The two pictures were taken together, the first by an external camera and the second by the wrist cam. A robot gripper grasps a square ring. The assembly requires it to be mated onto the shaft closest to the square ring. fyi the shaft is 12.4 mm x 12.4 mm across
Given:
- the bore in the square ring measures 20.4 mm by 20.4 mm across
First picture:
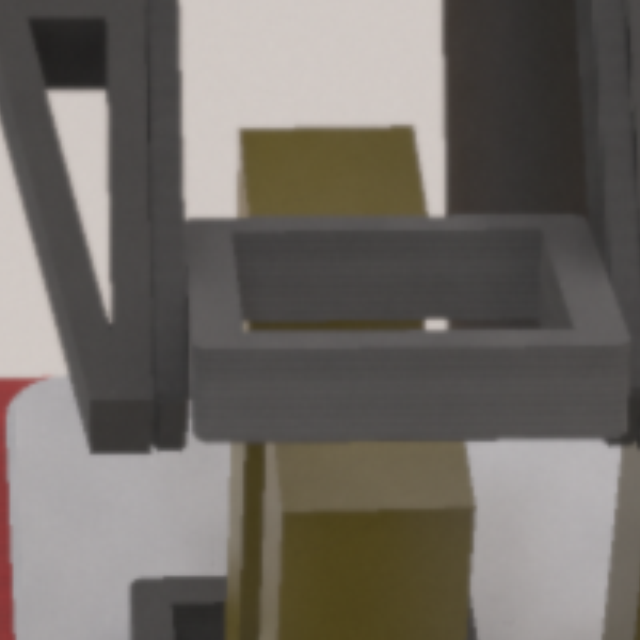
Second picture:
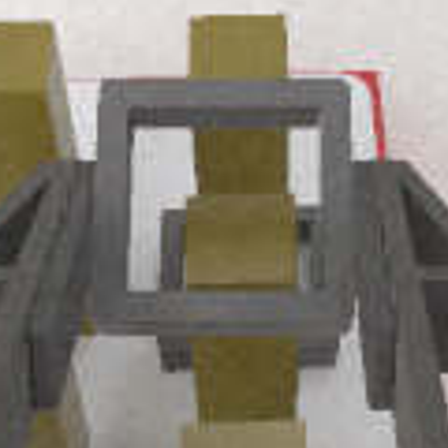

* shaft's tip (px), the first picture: (370, 447)
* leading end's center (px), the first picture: (396, 371)
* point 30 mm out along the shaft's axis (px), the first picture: (391, 60)
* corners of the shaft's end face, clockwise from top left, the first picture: (268, 390), (456, 385), (476, 507), (281, 511)
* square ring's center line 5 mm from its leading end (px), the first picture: (397, 296)
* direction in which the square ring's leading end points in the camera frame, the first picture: [-0.01, 0.92, 0.39]
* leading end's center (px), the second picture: (225, 216)
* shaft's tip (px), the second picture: (240, 237)
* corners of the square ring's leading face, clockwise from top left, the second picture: (106, 102), (347, 102), (352, 337), (95, 337)
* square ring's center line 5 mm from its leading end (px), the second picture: (223, 200)
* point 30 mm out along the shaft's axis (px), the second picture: (231, 42)
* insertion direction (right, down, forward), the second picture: [0.01, 0.62, 0.79]
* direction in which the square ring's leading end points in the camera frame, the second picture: [0.00, 0.33, 0.94]
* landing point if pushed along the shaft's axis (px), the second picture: (227, 246)
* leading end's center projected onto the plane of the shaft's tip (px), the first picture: (392, 435)
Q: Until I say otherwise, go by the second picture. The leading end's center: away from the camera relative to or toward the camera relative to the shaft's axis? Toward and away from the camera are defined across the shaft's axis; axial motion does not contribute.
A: toward
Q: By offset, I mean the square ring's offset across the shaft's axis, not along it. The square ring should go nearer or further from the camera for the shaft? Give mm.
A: Further, 1 mm.
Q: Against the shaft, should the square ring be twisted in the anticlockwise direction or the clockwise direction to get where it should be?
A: anticlockwise
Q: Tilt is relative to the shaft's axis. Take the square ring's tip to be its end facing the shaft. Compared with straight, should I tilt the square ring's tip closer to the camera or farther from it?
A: Closer to the camera.
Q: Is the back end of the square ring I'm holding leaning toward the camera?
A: Yes.
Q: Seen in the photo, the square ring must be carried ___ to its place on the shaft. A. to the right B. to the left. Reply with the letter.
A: A
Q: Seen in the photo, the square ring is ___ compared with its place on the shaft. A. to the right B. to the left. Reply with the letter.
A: B
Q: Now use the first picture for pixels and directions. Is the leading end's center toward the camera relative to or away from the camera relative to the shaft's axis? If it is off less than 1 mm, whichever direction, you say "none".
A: away
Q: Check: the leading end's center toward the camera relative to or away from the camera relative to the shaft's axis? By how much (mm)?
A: away, 1 mm
